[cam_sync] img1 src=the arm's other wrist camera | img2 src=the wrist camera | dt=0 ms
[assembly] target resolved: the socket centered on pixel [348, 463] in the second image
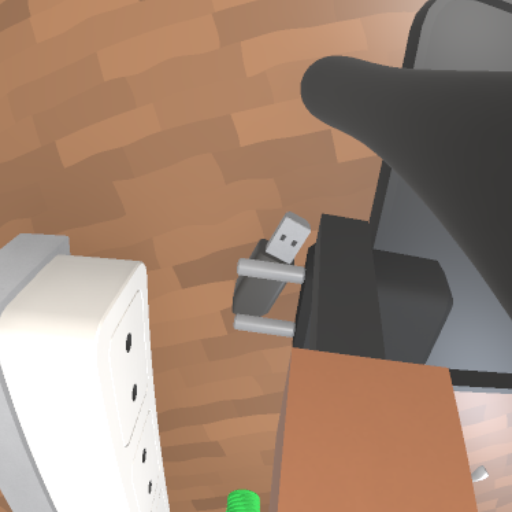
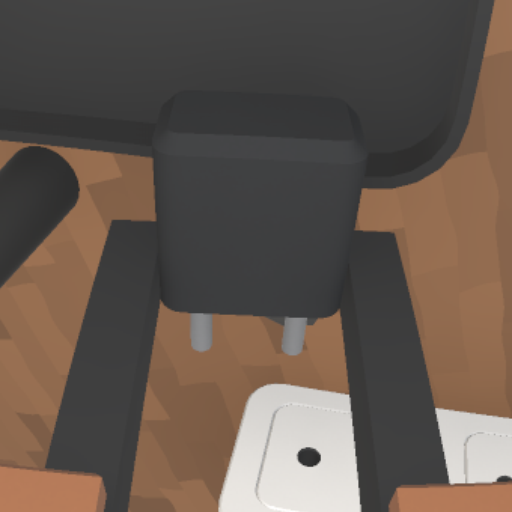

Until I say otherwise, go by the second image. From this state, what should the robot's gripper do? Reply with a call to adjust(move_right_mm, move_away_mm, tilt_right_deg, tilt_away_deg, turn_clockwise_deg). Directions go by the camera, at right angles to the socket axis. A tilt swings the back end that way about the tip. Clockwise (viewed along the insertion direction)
adjust(26.4, -3.7, -1, 3, 11)
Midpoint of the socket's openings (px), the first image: [131, 368]
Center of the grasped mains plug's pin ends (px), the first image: [236, 295]
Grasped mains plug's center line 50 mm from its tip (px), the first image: [417, 321]
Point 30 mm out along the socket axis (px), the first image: [230, 379]
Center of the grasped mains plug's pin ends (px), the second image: [246, 347]
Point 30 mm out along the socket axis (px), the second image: [370, 378]
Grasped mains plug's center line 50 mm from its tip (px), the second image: [259, 136]
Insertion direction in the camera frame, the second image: [-0.03, 0.79, 0.61]
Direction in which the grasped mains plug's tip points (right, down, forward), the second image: [-0.04, 0.75, 0.66]
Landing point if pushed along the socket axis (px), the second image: [241, 434]
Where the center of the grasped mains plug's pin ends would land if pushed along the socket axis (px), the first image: [127, 284]
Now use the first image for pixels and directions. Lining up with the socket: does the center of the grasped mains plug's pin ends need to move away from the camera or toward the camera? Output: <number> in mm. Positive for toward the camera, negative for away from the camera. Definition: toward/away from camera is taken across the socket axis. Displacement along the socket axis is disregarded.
-12.6
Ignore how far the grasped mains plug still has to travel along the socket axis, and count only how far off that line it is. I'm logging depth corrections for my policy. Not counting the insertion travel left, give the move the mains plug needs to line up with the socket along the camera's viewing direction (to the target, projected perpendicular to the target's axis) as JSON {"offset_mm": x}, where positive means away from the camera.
{"offset_mm": 12.6}
